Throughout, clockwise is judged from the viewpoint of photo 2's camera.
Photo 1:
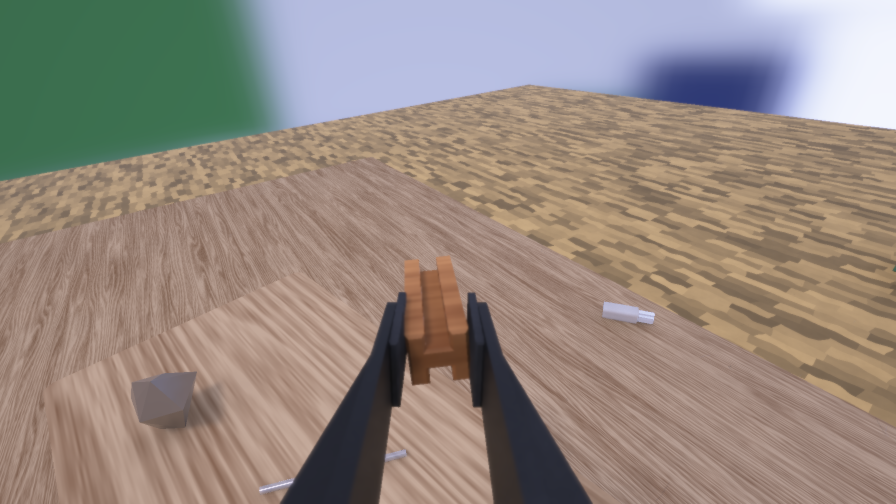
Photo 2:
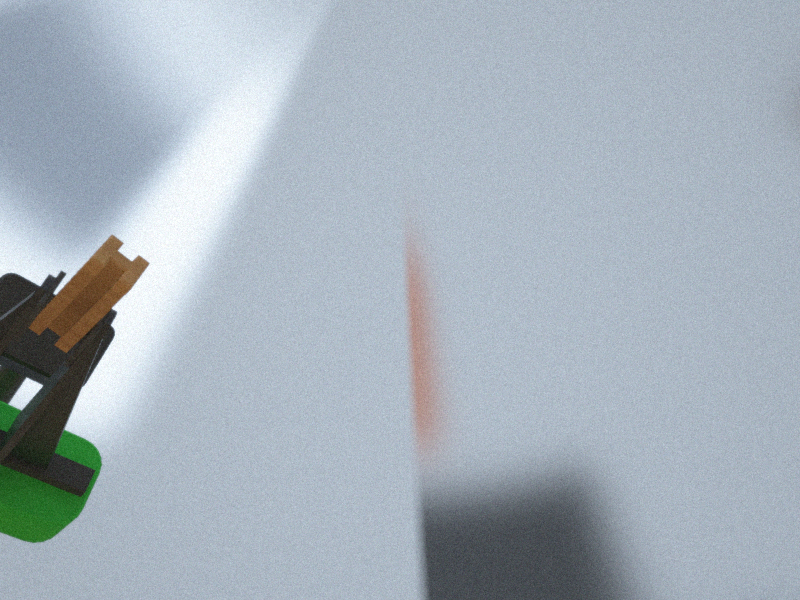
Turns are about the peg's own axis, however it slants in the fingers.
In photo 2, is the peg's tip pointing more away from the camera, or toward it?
toward
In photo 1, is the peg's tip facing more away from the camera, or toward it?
away
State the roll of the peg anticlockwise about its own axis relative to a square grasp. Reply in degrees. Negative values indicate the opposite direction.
-5.3
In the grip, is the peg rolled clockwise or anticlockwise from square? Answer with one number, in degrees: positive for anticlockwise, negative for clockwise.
-5.3
